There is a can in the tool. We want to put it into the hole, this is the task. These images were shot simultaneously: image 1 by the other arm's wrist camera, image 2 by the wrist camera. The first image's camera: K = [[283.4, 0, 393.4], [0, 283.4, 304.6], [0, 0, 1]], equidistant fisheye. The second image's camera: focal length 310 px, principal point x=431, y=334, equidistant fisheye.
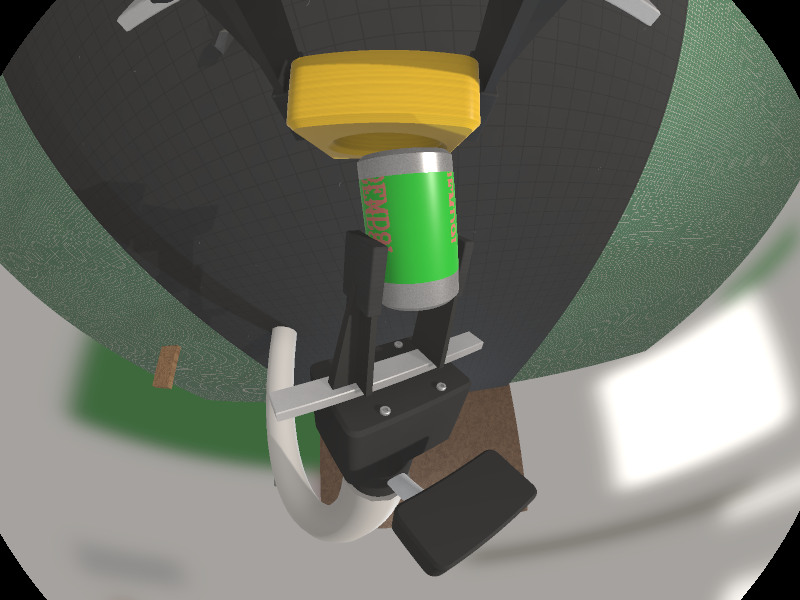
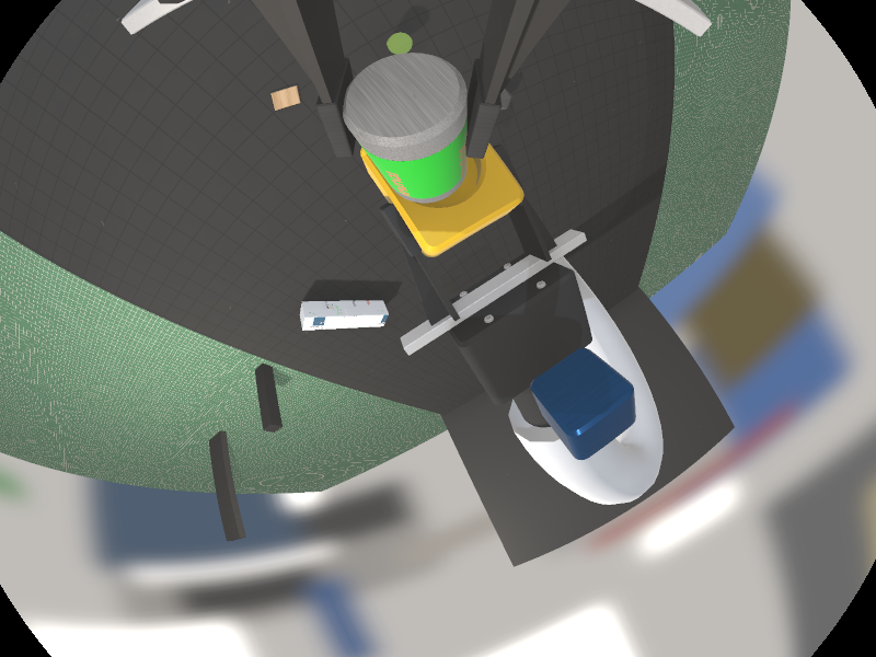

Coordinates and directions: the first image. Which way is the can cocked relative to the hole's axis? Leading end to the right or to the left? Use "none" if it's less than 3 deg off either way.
left
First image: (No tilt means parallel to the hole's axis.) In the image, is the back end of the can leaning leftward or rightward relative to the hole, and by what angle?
Rightward, 7°
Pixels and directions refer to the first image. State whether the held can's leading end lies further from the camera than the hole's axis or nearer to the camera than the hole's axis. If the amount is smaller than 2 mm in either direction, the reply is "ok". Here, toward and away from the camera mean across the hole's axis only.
ok
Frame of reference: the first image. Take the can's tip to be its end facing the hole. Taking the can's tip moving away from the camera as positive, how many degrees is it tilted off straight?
-5°
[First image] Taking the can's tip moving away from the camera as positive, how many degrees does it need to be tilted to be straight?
5°
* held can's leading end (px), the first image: x=403, y=153
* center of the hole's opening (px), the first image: x=387, y=147
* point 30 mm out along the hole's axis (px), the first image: x=386, y=223
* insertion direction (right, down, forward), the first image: [0.02, -0.94, -0.34]
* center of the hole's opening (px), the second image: x=437, y=162
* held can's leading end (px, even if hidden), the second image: x=426, y=167
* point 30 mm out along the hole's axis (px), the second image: x=442, y=130
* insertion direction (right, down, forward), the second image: [-0.04, -0.13, 0.99]
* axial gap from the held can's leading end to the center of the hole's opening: 2.5 mm
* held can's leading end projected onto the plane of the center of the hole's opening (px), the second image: x=426, y=169
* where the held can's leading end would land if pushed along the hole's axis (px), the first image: x=403, y=147
